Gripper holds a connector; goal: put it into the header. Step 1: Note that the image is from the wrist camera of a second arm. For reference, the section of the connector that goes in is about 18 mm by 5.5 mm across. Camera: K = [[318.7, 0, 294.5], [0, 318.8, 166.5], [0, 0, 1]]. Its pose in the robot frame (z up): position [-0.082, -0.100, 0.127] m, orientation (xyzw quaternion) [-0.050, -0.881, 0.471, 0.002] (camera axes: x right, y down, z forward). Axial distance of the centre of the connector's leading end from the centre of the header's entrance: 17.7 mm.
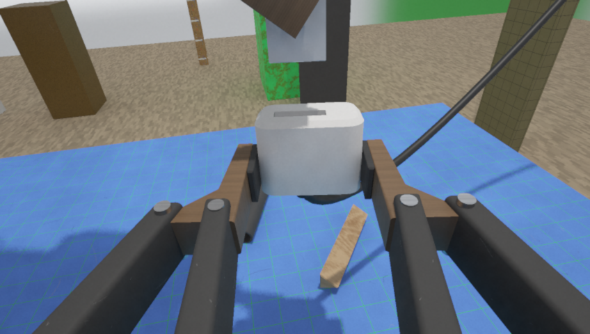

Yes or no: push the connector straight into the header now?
Yes. It's lined up and straight, so guide it straight in.
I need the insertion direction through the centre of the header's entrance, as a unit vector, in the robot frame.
[0.00, 0.10, -1.00]
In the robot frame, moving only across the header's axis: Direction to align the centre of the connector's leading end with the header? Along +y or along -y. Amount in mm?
0 mm
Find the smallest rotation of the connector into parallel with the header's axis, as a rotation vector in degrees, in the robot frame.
[0, 0, 0]
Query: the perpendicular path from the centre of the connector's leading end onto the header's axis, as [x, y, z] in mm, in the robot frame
[0.0, 0.0, 0.0]
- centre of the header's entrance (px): (299, 113)
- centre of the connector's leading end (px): (297, 60)
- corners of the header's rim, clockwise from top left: (274, 111), (325, 109), (326, 115), (273, 117)
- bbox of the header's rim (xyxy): [273, 109, 326, 117]
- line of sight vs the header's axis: 71°
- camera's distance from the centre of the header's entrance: 11.3 cm
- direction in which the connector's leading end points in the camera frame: [0.05, 0.88, 0.47]
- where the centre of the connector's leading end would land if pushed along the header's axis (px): (299, 113)
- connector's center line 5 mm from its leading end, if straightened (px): (296, 44)
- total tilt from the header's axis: 0°
